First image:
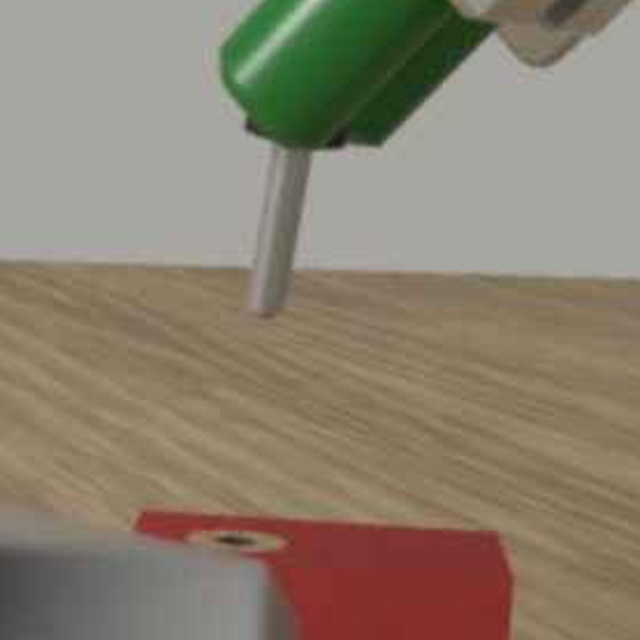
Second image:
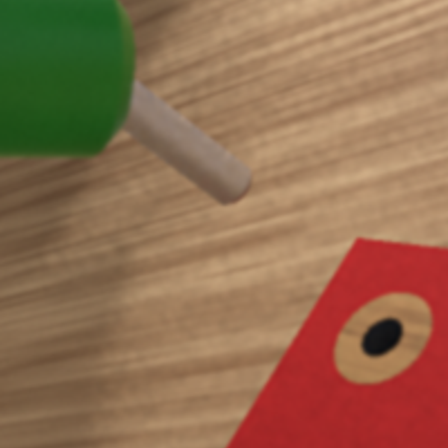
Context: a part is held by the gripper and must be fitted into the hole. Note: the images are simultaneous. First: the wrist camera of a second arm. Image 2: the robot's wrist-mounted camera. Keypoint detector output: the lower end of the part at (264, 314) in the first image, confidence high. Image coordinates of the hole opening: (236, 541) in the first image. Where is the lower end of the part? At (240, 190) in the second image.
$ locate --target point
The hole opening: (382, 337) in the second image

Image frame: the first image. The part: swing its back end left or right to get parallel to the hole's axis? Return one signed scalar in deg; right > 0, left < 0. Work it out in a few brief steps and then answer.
Bottom at (264, 314)
10 mm back along its center line: (281, 217)
If it were straight, that would be at (269, 213)
The difference has a component of 11.3 px right
At about 9.97 px/mm, that's 11.3 / 9.97 = 1.1 mm
Its back end leans asin(1.1 / 10) = 6° that way, so its bottom points left
Final answer: -6
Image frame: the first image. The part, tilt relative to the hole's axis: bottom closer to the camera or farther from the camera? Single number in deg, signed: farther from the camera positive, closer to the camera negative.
9
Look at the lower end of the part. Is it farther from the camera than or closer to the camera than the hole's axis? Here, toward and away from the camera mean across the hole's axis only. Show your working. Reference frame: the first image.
The first image: bottom at (264, 314), hole at (236, 541)
The second image: bottom at (240, 190), hole at (382, 337)
Let g be the gap along the axis, d the offset away from the first image's camera, and s the offset to the right in the first image
s ≈ 1.6 mm
In the first image it looks 23.0 mm out along the axis: 0.98 g + 0.2 d = 23.0
In the second image it looks 16.6 mm out along the axis: 0.77 g - 0.56 d - 0.3 s = 16.6
Solving: g = 23.2 mm, d = 1.4 mm
Final answer: farther
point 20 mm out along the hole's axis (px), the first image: (246, 347)
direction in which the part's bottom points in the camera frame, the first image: [-0.17, 0.89, 0.43]
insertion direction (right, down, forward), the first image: [-0.06, 0.95, 0.29]
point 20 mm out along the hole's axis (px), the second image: (259, 199)
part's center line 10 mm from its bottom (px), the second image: (153, 123)
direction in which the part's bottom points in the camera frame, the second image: [0.77, 0.59, 0.24]
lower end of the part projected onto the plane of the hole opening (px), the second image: (386, 353)
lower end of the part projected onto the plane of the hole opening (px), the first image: (251, 539)
